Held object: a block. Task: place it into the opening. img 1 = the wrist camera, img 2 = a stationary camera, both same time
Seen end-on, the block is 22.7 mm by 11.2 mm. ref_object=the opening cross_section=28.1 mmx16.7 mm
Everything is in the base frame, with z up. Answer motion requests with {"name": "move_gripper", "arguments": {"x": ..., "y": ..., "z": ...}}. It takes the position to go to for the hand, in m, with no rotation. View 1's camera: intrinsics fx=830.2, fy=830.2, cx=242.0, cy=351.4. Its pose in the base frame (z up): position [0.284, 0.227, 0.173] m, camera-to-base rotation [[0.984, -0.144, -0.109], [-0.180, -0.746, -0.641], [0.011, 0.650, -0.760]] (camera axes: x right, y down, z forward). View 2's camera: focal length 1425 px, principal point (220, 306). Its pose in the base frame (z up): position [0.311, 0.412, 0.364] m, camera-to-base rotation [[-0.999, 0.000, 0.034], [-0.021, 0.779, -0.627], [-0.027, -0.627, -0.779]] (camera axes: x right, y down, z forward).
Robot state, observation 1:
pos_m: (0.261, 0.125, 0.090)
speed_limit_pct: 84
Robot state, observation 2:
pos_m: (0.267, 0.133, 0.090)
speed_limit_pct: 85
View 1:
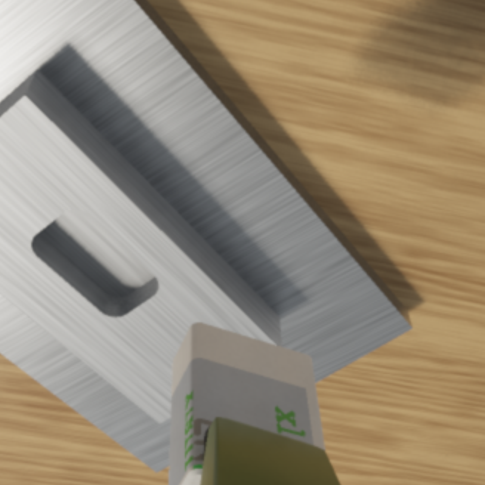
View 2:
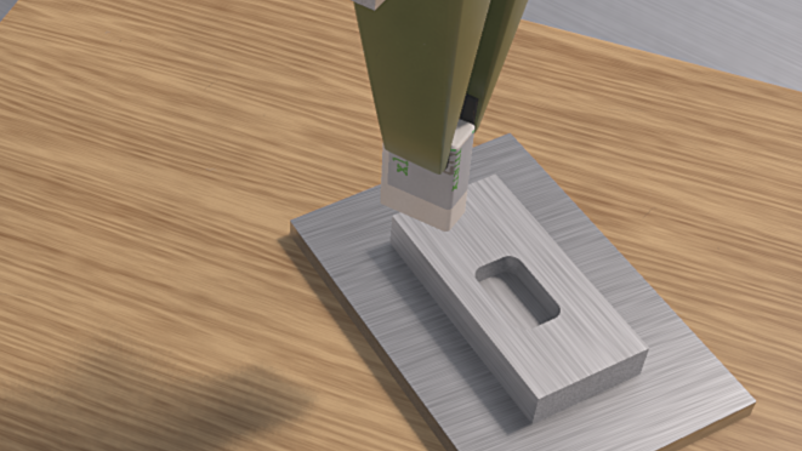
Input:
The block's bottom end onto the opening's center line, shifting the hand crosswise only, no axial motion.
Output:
{"name": "move_gripper", "arguments": {"x": 0.234, "y": 0.129, "z": 0.090}}
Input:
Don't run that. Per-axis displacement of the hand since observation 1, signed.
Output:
(0.006, 0.008, 0.000)
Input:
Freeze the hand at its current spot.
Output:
{"name": "move_gripper", "arguments": {"x": 0.267, "y": 0.133, "z": 0.090}}
